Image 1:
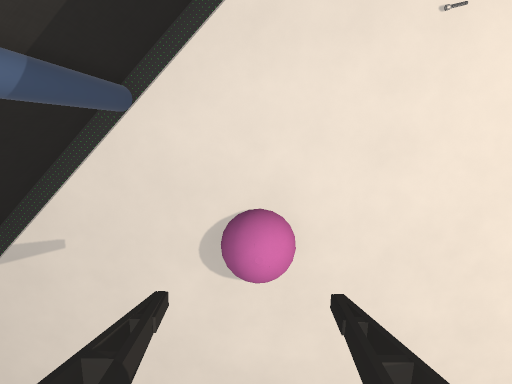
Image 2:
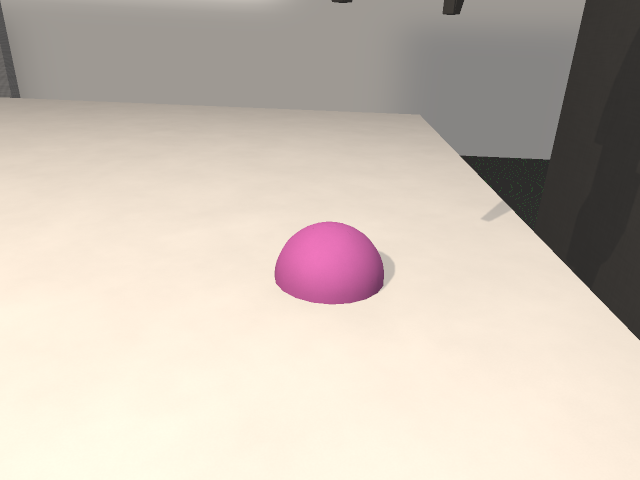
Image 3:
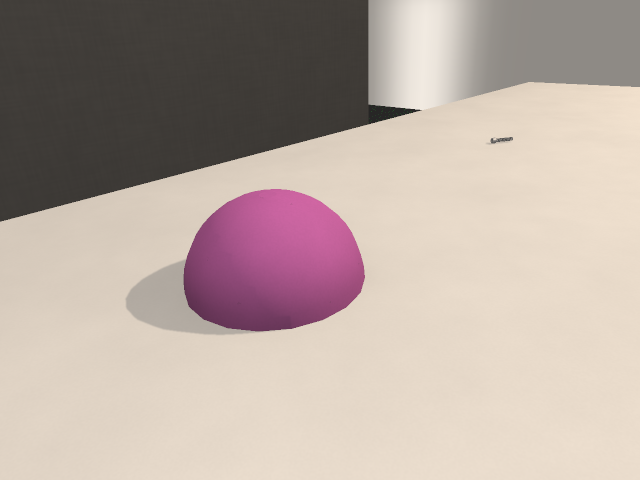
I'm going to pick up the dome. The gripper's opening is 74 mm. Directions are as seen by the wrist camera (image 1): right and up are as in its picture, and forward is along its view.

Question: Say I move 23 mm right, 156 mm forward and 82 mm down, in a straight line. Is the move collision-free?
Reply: Yes

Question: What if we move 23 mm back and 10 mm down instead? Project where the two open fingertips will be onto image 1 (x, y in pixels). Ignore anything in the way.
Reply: (151, 345) and (344, 348)

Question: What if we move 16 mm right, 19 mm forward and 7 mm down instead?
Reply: (209, 299) and (351, 301)
